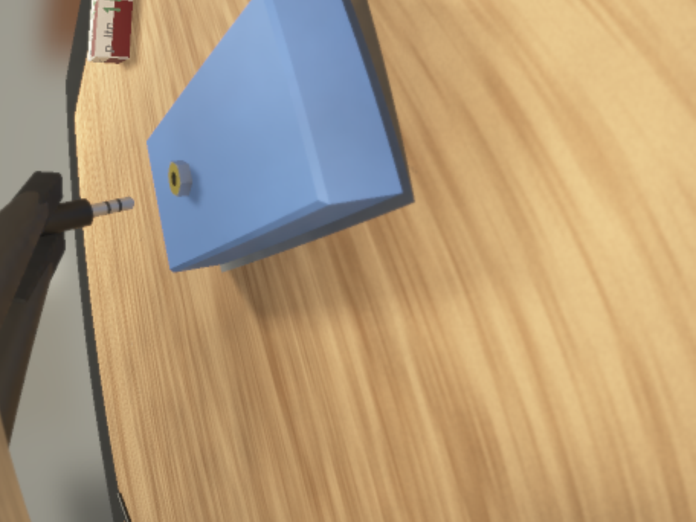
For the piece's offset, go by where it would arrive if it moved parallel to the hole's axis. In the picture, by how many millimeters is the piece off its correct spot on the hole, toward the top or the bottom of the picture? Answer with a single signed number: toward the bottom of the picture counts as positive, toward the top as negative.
+5.1 mm
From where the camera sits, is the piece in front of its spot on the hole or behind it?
behind
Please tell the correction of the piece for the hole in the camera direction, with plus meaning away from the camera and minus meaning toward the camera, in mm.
-3.6 mm
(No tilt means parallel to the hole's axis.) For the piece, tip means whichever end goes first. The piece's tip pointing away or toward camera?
away
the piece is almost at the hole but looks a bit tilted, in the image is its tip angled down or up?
its tip is angled up.
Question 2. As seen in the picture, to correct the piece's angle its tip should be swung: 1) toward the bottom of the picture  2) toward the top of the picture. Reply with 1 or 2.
1
